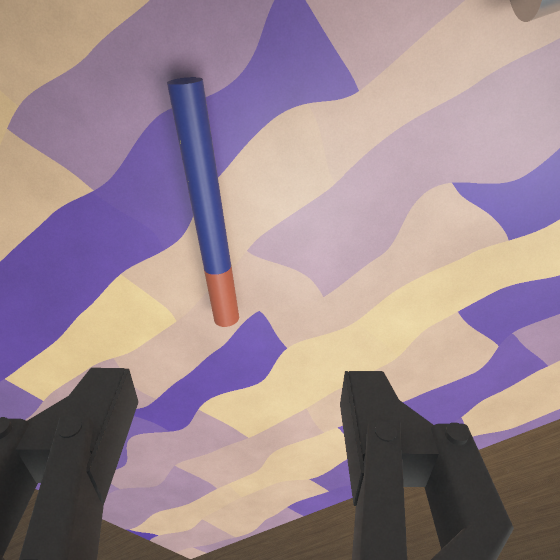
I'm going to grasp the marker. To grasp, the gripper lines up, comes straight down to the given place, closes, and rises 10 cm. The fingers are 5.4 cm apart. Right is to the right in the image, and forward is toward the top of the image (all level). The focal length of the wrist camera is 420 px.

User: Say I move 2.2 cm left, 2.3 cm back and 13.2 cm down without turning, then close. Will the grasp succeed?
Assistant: Yes

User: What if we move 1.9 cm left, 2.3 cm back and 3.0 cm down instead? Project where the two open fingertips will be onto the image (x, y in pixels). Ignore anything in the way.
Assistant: [117, 361] and [272, 363]

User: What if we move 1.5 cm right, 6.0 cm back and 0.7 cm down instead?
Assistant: [215, 482] and [365, 483]
